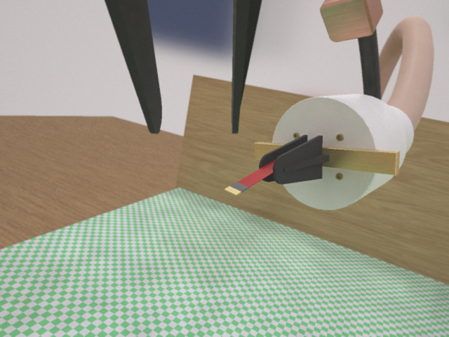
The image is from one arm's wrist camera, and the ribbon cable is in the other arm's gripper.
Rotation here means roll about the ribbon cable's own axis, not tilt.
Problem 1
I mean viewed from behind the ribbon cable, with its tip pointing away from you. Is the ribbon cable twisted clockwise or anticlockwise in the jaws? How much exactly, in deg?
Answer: anticlockwise, 12 degrees
